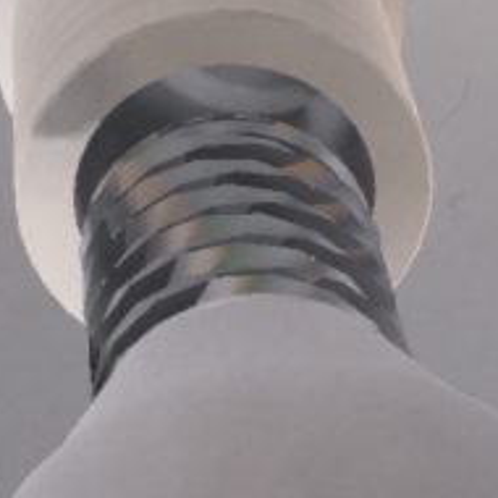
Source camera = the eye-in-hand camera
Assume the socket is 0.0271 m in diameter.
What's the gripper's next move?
It's lined up and straight, so guide it straight in.
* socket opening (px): (224, 196)
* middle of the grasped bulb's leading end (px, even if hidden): (226, 235)
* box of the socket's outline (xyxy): [74, 64, 374, 322]
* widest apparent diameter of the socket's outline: 302 px
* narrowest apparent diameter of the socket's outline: 257 px
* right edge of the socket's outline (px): (374, 174)
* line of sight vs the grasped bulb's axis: 35.9°
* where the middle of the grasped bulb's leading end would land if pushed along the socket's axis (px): (219, 194)
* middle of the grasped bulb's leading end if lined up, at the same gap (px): (231, 237)
